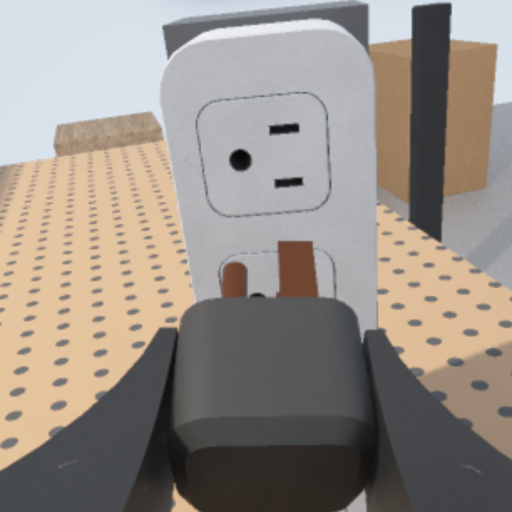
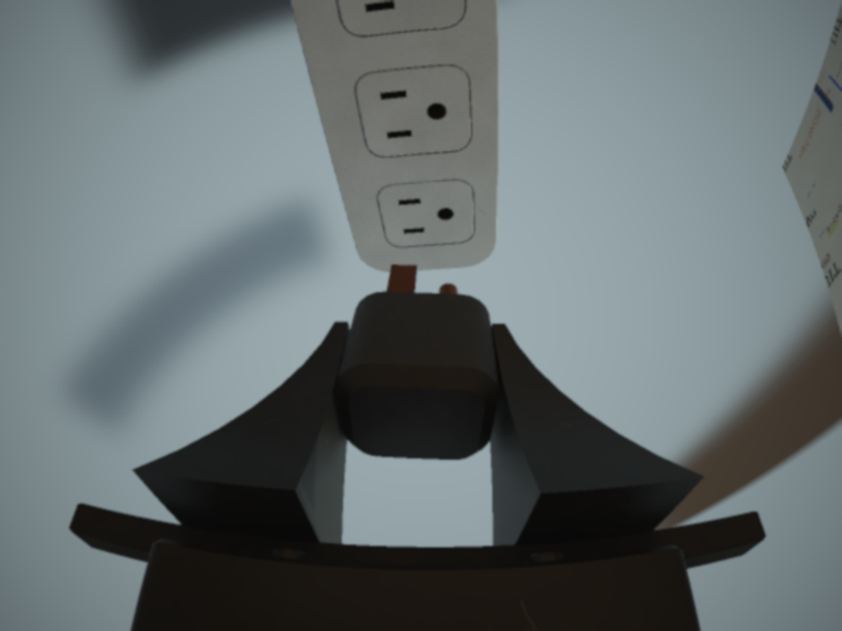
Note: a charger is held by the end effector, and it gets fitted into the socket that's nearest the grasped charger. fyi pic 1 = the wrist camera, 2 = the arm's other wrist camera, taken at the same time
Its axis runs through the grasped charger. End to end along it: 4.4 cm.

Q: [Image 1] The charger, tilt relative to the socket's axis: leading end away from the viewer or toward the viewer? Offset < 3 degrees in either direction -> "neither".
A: toward

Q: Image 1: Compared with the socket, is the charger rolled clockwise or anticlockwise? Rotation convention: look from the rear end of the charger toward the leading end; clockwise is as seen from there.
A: clockwise

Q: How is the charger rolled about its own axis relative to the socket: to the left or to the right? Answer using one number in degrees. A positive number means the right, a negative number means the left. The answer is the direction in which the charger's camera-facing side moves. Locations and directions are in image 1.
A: 6

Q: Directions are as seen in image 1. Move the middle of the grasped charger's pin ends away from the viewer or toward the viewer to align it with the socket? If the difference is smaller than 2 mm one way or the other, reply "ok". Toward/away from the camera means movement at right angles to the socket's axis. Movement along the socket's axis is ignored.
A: toward

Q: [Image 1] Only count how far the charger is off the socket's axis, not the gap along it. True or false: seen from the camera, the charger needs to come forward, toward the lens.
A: True

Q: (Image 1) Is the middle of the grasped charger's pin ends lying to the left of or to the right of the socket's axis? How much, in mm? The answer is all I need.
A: right, 2.6 mm

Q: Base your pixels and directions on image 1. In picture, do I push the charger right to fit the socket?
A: No

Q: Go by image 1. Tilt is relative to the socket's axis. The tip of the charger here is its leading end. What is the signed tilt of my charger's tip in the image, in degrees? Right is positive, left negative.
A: -5°
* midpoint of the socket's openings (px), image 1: [265, 158]
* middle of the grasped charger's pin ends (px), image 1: [266, 269]
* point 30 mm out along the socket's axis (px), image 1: [259, 197]
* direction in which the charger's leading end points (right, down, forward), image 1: [-0.03, -0.73, 0.69]
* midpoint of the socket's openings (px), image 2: [427, 215]
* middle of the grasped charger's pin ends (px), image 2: [424, 289]
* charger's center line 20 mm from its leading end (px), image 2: [421, 339]
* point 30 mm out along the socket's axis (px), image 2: [429, 285]
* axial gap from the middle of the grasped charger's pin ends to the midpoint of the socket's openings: 40.0 mm
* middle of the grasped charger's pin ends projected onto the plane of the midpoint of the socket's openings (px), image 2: [422, 189]
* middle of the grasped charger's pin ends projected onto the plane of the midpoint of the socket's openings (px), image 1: [271, 201]

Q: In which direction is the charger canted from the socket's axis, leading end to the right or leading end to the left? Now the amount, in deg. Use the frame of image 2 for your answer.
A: right, 2 degrees

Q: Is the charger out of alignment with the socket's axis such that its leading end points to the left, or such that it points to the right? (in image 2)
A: right

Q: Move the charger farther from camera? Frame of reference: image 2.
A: Yes
